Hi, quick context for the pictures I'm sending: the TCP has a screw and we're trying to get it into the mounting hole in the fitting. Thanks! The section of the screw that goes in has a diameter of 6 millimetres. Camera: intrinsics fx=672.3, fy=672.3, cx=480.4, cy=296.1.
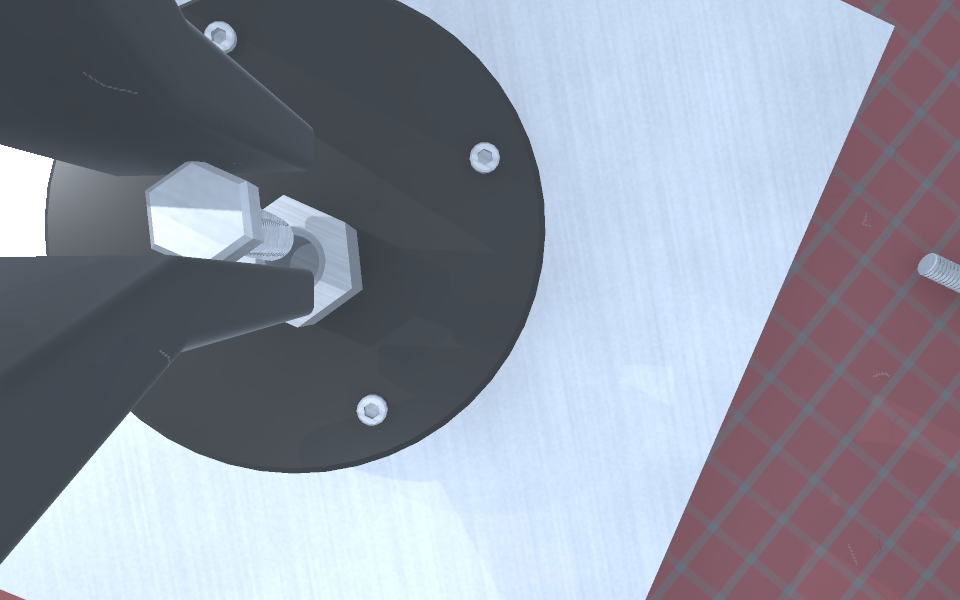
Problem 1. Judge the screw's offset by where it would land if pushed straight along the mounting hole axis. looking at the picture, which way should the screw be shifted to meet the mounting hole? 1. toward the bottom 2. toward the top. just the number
1
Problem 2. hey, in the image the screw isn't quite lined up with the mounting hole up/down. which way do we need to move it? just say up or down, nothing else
down
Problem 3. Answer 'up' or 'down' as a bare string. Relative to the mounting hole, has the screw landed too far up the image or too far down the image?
up
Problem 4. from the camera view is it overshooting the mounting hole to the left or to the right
to the left
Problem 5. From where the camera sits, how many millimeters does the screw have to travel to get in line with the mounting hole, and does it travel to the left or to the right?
2 mm, to the right
